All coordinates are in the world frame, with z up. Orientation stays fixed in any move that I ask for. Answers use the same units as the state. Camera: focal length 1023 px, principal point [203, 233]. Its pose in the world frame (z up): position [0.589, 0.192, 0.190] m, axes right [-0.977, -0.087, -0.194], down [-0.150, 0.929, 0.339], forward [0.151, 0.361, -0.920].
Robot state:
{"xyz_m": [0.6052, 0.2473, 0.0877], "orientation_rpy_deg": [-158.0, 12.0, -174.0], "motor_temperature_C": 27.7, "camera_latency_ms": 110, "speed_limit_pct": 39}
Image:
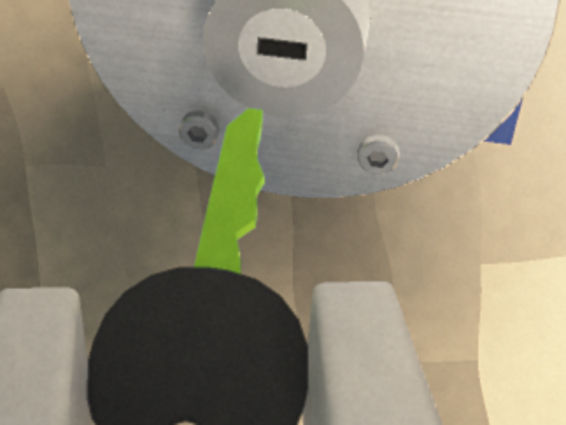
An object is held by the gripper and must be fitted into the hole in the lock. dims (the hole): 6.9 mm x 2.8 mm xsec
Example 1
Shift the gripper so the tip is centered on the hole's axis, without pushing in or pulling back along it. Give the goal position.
[0.6042, 0.2462, 0.0881]

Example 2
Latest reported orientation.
[-158.0, 12.0, -174.0]
